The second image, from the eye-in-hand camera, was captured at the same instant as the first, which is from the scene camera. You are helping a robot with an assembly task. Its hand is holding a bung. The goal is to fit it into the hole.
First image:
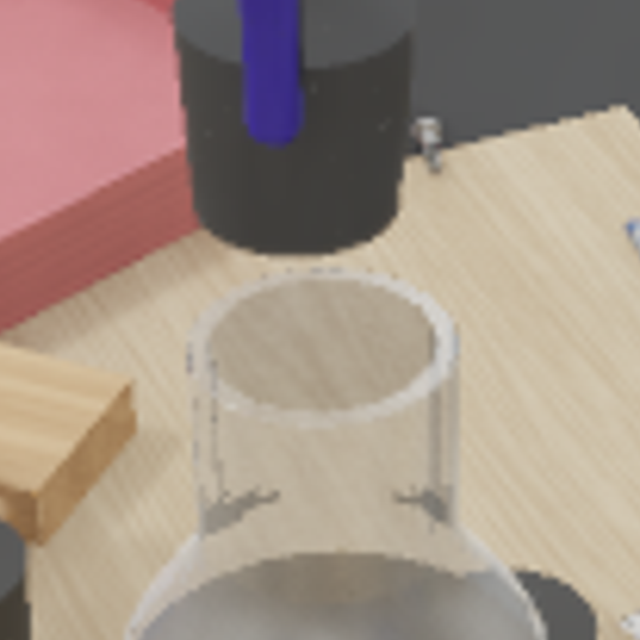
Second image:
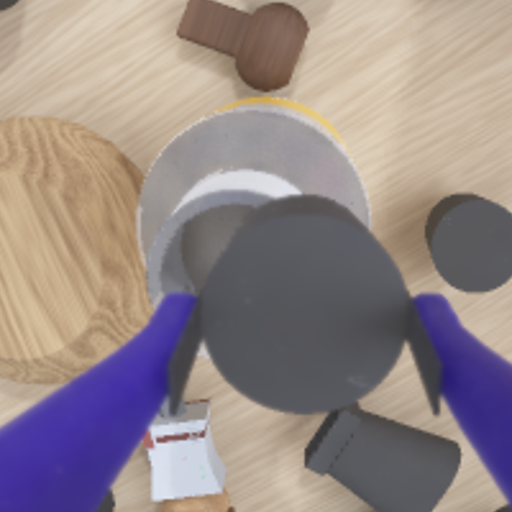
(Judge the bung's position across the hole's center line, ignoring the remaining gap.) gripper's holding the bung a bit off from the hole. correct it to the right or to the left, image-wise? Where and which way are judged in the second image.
to the left
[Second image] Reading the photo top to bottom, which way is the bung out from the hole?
Toward the top
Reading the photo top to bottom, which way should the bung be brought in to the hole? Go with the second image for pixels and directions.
Toward the bottom
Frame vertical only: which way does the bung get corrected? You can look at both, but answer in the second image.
Toward the bottom
